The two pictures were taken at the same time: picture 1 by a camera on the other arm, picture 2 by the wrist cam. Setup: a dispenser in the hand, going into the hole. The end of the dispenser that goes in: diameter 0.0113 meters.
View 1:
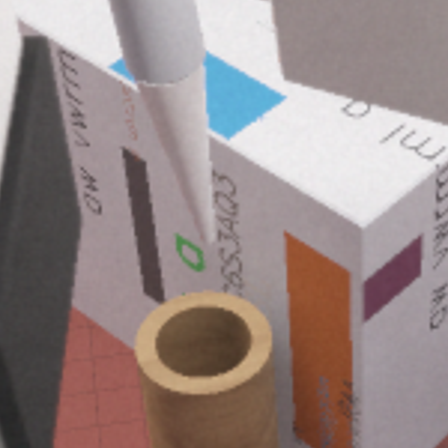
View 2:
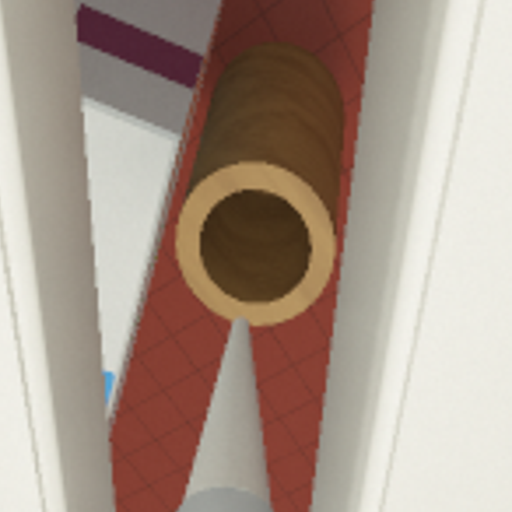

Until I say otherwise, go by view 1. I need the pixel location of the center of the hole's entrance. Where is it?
(203, 341)

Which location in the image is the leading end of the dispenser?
(208, 239)

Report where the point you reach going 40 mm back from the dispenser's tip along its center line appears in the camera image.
(165, 57)

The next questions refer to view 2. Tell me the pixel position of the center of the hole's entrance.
(255, 249)

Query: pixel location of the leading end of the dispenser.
(240, 324)

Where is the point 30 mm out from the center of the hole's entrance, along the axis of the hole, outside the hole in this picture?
(237, 353)

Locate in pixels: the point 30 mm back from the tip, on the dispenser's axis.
(230, 470)

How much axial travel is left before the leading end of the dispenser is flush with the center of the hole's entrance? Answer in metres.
0.0284 m

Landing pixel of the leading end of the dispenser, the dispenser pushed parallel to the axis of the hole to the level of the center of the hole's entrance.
(257, 226)

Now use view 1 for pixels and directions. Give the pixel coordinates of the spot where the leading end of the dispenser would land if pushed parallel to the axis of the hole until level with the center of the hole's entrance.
(219, 347)

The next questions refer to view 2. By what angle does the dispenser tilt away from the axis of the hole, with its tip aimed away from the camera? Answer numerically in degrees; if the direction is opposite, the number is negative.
-4

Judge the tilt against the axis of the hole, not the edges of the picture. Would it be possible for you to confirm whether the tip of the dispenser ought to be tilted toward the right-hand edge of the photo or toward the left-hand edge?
It ought to be tilted toward the right-hand edge.

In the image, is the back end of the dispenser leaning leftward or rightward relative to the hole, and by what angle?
Rightward, 3°

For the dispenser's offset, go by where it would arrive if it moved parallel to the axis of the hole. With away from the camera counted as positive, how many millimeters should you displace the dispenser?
3.5 mm
